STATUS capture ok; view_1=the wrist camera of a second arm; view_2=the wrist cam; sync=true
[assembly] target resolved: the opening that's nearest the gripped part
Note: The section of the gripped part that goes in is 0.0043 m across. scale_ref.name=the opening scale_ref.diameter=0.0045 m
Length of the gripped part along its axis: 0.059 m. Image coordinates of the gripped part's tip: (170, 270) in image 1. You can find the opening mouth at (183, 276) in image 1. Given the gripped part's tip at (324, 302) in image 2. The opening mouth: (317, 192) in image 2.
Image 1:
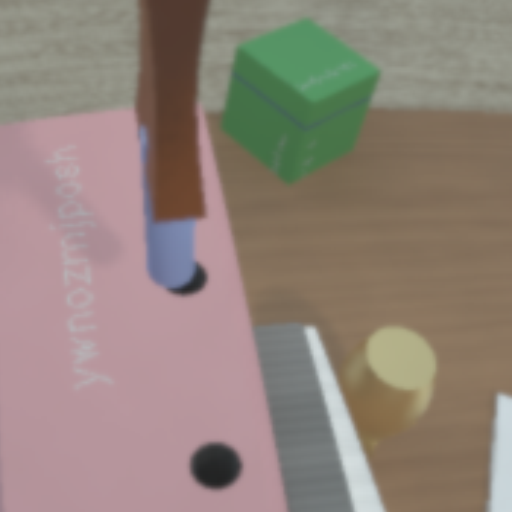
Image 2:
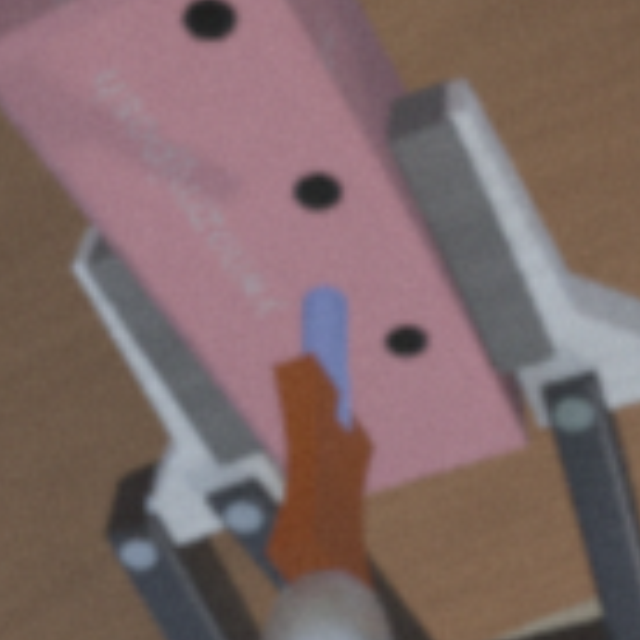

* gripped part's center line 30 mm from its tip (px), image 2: (325, 533)
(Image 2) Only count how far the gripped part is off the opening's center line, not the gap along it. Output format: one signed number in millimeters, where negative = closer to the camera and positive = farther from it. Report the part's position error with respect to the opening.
6
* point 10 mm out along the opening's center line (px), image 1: (184, 216)
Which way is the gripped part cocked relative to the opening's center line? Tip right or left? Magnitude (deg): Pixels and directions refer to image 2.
0.0 deg
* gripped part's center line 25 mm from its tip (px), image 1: (167, 61)
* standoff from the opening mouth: 10 mm
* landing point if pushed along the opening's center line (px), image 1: (171, 326)
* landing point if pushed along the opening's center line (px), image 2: (324, 243)
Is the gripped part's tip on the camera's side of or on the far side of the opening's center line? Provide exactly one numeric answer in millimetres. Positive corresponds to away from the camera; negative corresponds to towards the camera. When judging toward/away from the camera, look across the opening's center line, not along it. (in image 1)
-6
